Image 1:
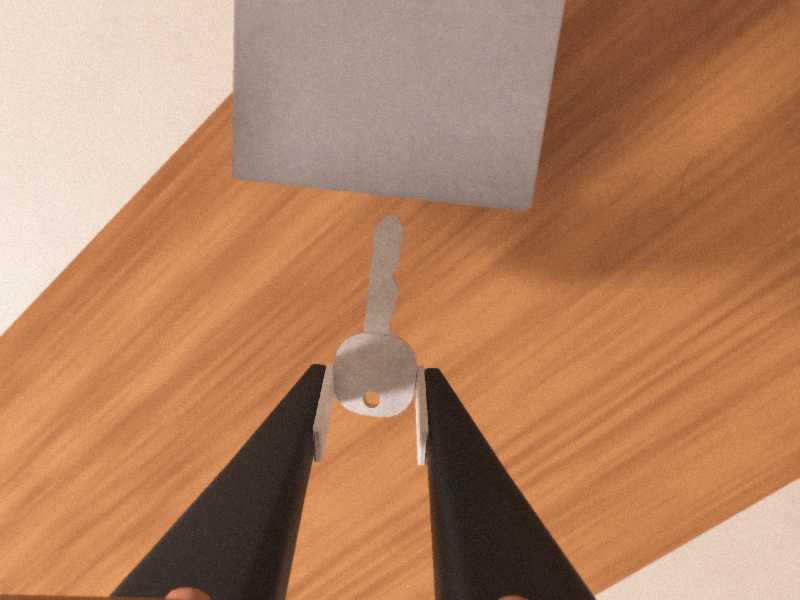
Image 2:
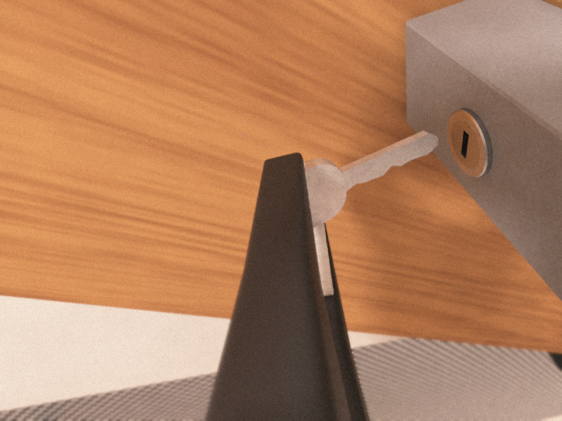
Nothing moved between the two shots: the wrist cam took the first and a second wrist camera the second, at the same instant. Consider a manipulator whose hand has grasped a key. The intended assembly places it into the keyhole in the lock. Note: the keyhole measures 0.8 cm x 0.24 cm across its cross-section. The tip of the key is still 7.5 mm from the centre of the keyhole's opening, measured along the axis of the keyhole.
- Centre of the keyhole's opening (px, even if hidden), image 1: (413, 184)
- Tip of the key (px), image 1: (393, 216)
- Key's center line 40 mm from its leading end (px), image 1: (373, 387)
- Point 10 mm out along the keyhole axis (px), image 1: (408, 229)
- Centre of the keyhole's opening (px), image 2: (464, 144)
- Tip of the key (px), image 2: (435, 139)
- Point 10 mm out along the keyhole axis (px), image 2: (428, 156)
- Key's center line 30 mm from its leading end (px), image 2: (332, 186)
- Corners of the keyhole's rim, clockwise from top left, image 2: (463, 129), (469, 134), (466, 158), (461, 153)
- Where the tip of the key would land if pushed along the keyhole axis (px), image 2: (463, 130)
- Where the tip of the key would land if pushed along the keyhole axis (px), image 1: (396, 182)
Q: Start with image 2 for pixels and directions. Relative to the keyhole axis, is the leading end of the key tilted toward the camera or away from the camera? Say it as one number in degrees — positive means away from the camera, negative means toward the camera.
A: 7
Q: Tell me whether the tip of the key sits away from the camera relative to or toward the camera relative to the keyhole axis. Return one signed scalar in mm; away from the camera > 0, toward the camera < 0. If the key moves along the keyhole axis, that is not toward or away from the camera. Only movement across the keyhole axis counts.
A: -2
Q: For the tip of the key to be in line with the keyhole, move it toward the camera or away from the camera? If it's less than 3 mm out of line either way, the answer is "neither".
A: neither
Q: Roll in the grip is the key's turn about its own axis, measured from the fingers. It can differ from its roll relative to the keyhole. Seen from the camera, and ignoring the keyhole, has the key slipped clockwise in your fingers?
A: No
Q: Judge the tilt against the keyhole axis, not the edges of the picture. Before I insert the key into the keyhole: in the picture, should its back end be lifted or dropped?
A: Lifted
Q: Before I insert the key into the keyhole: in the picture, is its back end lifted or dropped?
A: Dropped
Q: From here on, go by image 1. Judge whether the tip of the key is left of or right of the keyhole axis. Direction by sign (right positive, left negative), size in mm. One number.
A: -4
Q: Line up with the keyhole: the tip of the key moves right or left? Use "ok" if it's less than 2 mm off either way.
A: Right
